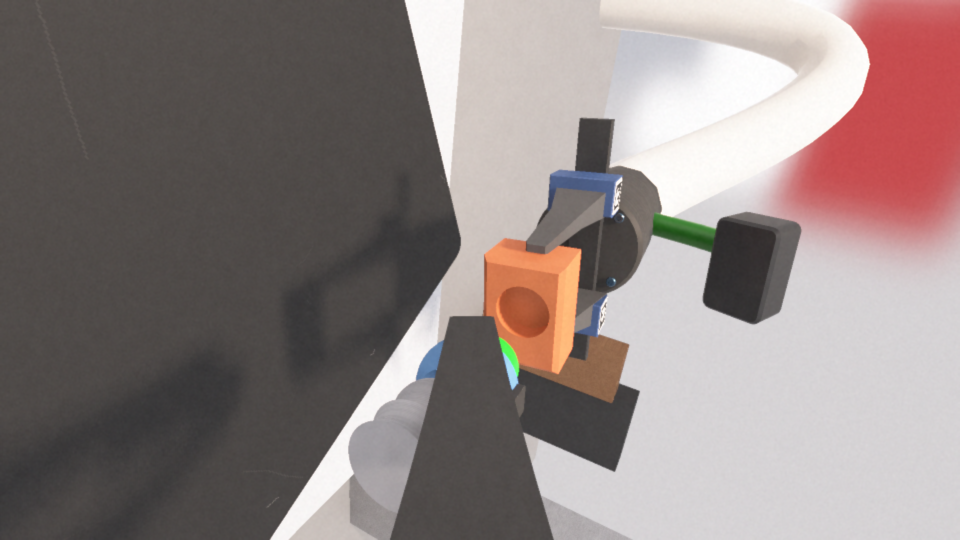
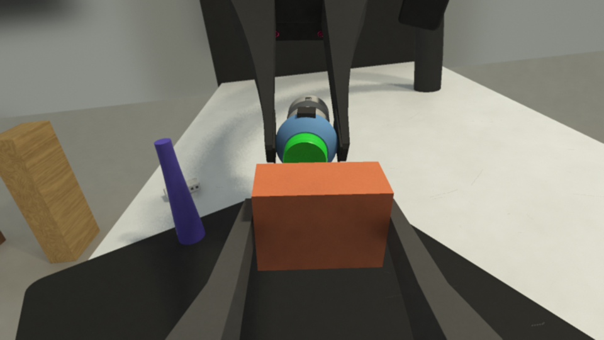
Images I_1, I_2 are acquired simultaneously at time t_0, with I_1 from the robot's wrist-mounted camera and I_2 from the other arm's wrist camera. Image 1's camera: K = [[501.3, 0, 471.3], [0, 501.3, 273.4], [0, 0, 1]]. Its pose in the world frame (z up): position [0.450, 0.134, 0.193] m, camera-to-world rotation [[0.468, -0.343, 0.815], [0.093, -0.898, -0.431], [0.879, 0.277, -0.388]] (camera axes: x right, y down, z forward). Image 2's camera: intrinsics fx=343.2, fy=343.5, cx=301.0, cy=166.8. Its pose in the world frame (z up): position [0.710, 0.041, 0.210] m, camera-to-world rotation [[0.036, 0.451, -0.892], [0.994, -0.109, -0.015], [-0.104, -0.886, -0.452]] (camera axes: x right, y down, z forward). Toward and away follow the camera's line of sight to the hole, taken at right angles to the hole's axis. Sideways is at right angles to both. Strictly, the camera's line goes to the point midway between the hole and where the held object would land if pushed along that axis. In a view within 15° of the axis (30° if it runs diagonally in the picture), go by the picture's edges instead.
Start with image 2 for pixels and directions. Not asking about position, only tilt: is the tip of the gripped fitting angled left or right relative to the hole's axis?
left

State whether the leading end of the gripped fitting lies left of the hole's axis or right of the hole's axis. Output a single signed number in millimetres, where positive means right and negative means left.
-5.1

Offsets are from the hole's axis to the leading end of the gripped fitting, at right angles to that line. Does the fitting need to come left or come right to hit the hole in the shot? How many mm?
Right, 5.1 mm

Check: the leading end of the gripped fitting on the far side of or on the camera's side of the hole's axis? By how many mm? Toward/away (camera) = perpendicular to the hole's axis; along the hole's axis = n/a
0.2 mm to the far side
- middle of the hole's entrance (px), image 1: (522, 312)
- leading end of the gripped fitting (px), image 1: (490, 361)
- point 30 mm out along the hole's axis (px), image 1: (489, 353)
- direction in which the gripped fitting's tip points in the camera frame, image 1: [0.42, -0.28, 0.86]
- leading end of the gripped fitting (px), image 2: (305, 161)
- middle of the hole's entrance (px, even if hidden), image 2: (321, 193)
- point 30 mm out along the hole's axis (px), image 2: (315, 156)
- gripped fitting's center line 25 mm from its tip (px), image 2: (306, 137)
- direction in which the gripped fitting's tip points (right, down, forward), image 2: [-0.05, 0.49, -0.87]
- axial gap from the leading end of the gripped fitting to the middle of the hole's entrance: 26.8 mm
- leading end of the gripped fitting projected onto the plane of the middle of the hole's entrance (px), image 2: (308, 195)
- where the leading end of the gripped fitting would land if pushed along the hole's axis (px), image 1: (519, 324)
